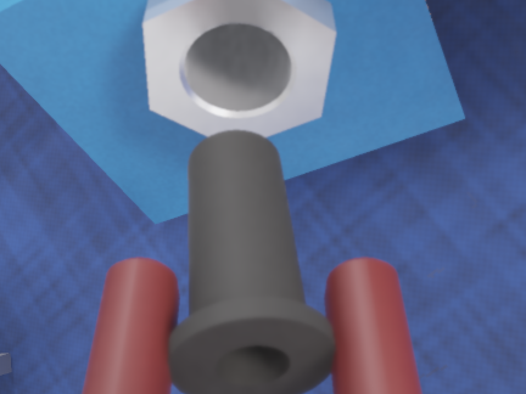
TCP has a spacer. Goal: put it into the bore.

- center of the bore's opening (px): [237, 73]
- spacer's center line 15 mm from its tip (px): [243, 266]
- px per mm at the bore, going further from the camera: 6.7
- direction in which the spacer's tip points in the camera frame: [-0.08, -0.67, 0.73]
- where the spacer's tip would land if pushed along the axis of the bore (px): [235, 113]
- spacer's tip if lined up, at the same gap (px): [236, 125]
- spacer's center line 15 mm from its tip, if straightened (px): [231, 270]
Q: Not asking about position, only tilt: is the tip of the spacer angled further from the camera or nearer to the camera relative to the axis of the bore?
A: further
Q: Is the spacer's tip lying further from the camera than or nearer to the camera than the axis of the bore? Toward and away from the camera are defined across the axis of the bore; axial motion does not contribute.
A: further
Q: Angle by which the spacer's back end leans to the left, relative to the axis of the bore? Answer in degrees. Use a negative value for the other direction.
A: -5
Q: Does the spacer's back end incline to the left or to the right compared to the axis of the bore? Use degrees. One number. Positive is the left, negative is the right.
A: -5
